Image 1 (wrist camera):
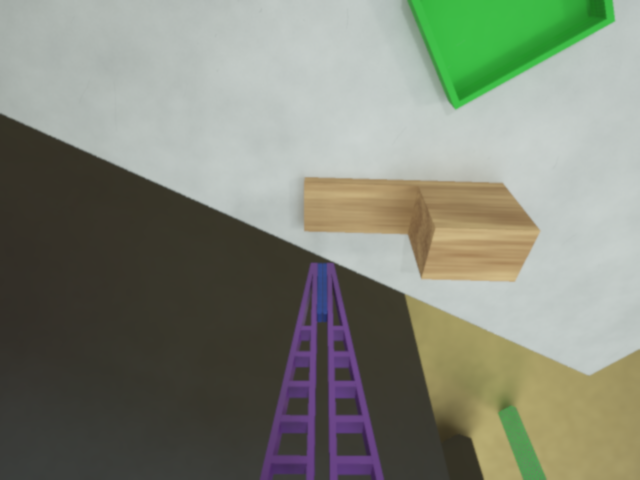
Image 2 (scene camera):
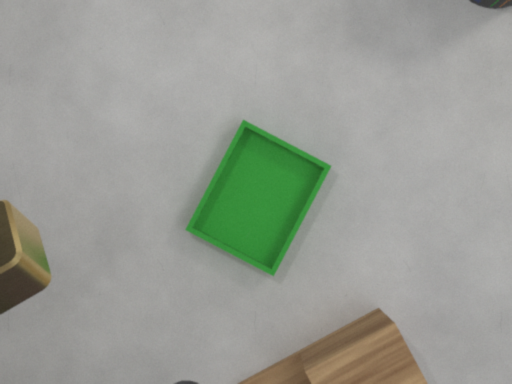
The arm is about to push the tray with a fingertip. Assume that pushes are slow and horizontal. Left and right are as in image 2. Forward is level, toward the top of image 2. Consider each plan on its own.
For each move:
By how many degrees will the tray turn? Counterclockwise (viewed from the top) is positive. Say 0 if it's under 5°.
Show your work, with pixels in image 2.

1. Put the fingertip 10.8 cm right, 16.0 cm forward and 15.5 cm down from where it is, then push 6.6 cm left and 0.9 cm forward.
Center of mass: (258, 197)
Path: (321, 134) to (235, 123)
Looking along the push, its line passes 5.5 cm right of the center of mass.
Pushing on the right turns it counterclockwise.
Answer: 10

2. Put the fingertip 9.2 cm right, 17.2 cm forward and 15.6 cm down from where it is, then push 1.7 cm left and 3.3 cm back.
Center of mass: (258, 197)
Path: (300, 119) to (277, 161)
The line of the push goes through the center of mass.
That leaves almost no lever to turn it.
Answer: 0

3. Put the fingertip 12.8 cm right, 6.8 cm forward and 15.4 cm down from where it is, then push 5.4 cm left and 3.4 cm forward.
Center of mass: (258, 197)
Path: (346, 253) to (276, 209)
The line of the push goes through the center of mass.
That leaves almost no lever to turn it.
Answer: 0

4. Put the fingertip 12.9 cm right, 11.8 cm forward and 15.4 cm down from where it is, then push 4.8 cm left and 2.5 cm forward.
Center of mass: (258, 197)
Path: (347, 189) to (286, 156)
Looking along the push, its line passes 3.8 cm right of the center of mass.
Pushing on the right turns it counterclockwise.
Answer: 27

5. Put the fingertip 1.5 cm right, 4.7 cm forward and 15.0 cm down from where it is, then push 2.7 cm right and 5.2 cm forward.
Center of mass: (258, 197)
Path: (200, 281) to (236, 213)
Looking along the push, its line passes 1.0 cm left of the center of mass.
Pushing on the left turns it clockwise.
Answer: -8

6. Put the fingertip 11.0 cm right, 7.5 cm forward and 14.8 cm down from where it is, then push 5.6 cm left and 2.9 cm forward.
Center of mass: (258, 197)
Path: (324, 245) to (250, 207)
Looking along the push, its line passes 0.9 cm left of the center of mass.
Pushing on the left turns it clockwise.
Answer: -22
